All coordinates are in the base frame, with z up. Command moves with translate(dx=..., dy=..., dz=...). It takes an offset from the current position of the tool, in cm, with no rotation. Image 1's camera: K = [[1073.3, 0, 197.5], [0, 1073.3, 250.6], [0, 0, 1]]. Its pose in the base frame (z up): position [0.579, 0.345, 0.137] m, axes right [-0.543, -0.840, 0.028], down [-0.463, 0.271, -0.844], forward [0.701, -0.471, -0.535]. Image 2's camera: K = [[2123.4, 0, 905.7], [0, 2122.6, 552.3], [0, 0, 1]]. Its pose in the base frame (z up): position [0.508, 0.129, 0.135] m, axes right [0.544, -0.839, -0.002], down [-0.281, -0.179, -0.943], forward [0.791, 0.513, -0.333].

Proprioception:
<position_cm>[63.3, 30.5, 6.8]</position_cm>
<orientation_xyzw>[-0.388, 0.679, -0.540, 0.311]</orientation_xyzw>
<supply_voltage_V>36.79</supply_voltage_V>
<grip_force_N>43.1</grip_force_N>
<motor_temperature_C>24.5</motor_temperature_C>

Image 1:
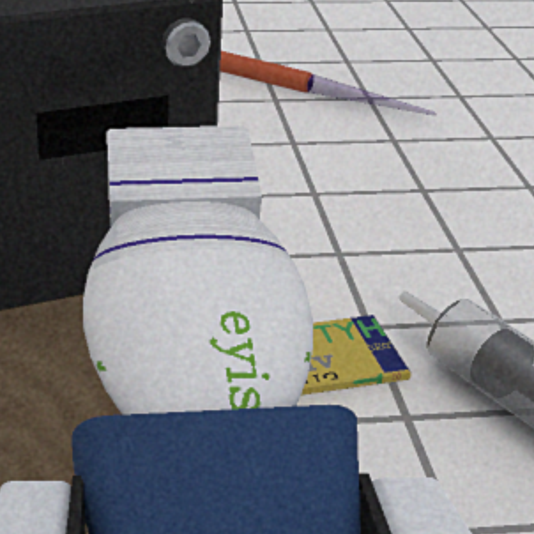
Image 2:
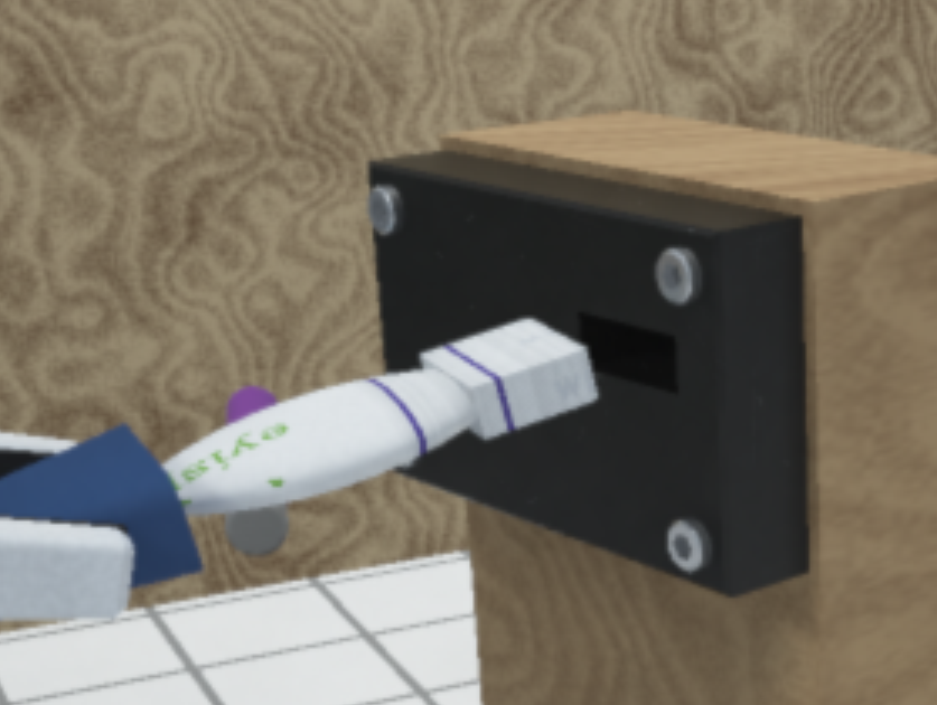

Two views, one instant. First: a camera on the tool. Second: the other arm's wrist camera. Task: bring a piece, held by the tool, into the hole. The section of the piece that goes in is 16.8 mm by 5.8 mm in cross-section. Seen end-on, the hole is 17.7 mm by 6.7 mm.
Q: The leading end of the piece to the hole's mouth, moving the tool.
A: translate(dx=1.3, dy=0.3, dz=-0.3)
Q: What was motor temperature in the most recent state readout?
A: 24.5 C
